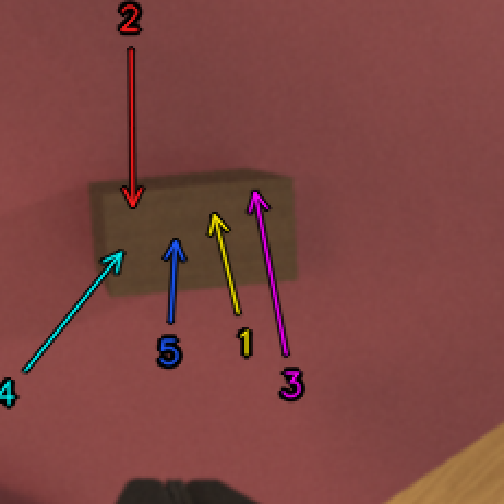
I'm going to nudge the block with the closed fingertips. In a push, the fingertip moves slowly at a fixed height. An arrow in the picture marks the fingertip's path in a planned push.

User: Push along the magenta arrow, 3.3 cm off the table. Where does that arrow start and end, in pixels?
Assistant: From (286, 354) to (255, 192)

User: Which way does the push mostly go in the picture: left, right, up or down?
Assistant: up

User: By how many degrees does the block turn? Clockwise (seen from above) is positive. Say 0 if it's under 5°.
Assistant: -47
